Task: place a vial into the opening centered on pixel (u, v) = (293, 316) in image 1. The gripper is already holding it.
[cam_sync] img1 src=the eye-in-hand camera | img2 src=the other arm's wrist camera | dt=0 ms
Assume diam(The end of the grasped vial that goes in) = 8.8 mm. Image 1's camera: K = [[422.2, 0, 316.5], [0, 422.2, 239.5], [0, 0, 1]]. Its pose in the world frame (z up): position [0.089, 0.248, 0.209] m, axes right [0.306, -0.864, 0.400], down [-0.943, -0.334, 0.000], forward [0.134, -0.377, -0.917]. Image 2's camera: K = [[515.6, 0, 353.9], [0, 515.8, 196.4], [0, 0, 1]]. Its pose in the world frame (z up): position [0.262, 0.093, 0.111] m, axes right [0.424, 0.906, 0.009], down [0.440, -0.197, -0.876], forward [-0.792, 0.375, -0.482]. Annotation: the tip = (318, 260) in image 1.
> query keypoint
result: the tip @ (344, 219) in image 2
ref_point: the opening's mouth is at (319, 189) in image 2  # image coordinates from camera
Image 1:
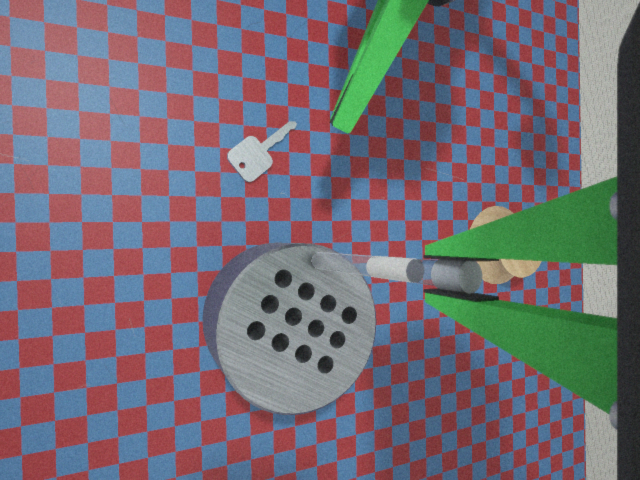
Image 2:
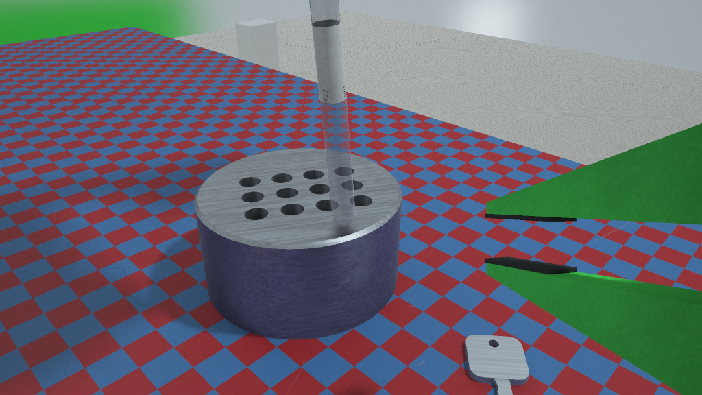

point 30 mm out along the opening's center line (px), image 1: (317, 327)
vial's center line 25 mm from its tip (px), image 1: (344, 263)
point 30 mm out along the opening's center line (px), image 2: (318, 123)
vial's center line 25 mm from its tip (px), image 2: (338, 161)
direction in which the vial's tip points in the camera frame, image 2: [0.07, 0.84, 0.53]
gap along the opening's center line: 3 mm
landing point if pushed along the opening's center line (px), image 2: (344, 225)
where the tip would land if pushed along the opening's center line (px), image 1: (316, 260)
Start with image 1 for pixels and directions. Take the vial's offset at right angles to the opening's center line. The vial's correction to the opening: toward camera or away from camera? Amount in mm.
Toward camera, 4 mm.
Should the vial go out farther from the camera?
No
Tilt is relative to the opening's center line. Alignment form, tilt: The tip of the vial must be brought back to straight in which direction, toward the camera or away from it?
The tip must be brought back 5.4° away from the camera.
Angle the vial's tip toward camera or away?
away
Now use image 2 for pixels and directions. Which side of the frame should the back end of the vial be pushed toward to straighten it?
Right
